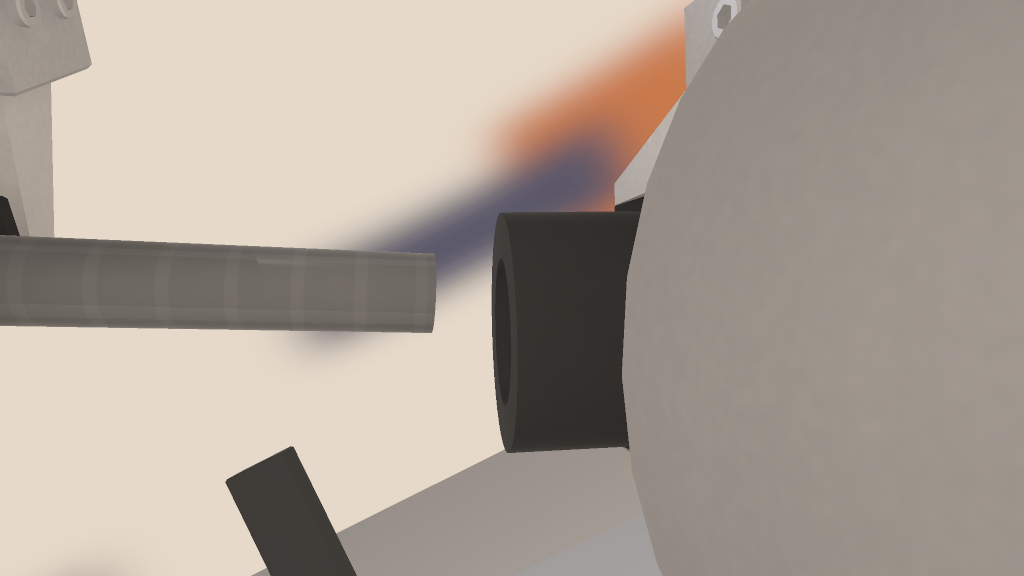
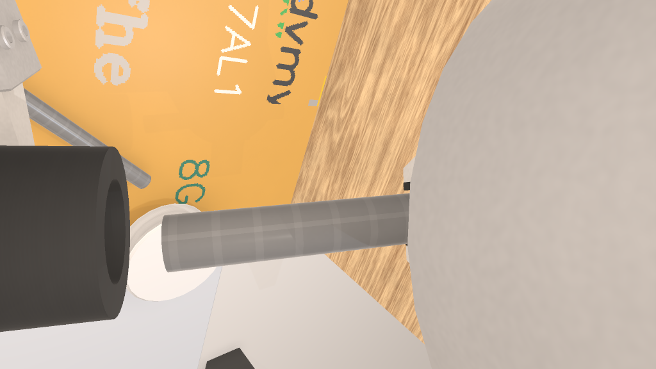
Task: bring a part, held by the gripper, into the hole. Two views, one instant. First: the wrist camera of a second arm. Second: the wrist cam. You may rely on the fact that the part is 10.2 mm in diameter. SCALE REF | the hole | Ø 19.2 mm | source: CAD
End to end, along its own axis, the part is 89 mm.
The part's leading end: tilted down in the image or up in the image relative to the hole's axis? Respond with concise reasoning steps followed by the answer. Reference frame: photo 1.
Leading end at (432, 293)
30 mm back along its center line: (177, 285)
If it were straight, that would be at (185, 299)
The difference has a component of 12.5 px up in the image
At about 8.3 px/mm, that's 12.5 / 8.3 = 1.5 mm
Its back end leans asin(1.5 / 30) = 3° that way, so its leading end points down in the image
Answer: Down
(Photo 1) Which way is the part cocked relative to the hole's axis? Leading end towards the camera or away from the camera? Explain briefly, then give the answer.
Leading end at (432, 293)
30 mm back along its center line: (177, 285)
If it were straight, that would be at (185, 299)
The difference has a component of 9.6 px towards the camera
At about 3.41 px/mm, that's 9.6 / 3.41 = 2.8 mm
Its back end leans asin(2.8 / 30) = 5° that way, so its leading end points away from the camera
Answer: Away
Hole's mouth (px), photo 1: (502, 331)
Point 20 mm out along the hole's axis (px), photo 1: (344, 336)
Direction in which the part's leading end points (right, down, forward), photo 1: [0.98, 0.03, 0.21]
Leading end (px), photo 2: (167, 243)
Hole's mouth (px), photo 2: (116, 231)
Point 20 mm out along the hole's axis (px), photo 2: (228, 225)
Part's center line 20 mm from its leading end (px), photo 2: (279, 231)
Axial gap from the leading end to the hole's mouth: 8.9 mm
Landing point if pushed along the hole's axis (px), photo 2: (111, 246)
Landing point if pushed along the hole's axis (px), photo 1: (501, 291)
